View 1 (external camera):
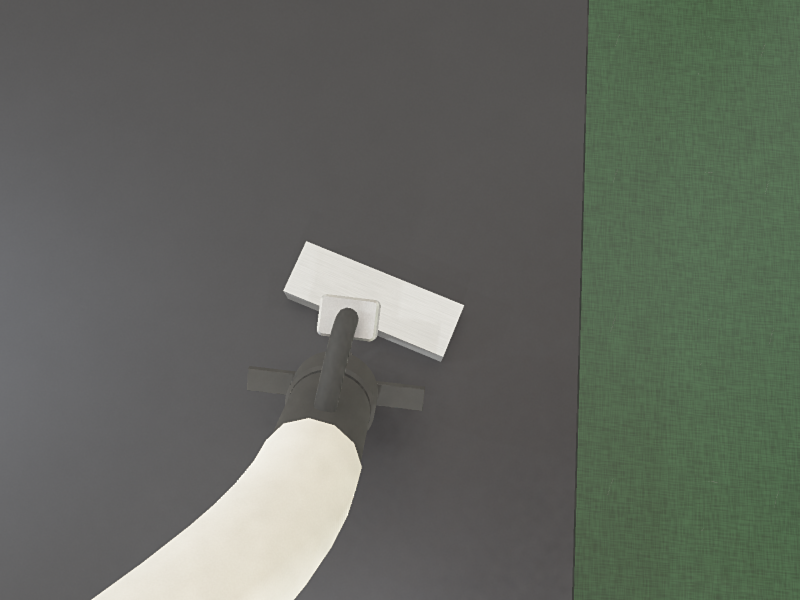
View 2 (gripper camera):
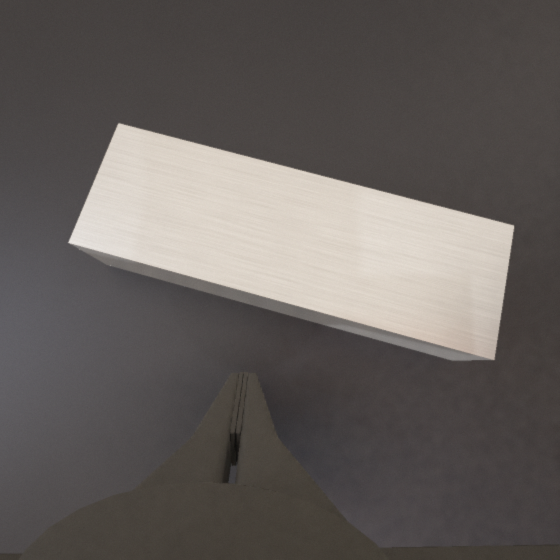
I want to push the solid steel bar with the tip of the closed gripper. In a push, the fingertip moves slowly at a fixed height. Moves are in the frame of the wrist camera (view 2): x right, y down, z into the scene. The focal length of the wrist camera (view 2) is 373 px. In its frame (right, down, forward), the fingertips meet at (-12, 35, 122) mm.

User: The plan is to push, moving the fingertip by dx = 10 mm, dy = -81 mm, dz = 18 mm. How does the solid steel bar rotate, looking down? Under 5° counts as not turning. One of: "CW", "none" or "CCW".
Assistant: CW
